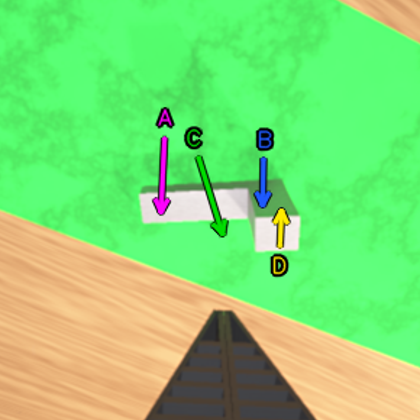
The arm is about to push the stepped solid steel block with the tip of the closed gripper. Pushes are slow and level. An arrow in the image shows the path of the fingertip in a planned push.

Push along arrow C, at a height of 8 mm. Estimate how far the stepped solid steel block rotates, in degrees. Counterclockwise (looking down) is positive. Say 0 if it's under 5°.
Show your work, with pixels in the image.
The push goes from [198, 157] to [222, 233].
In the image, it goes mostly down.
The center of mass is at [236, 207]. Projected to the push's height, it's at [234, 199].
The push's line passes left of the center of mass.
Pushing down, left of the center of mass, turns it counterclockwise.
Answer: 53
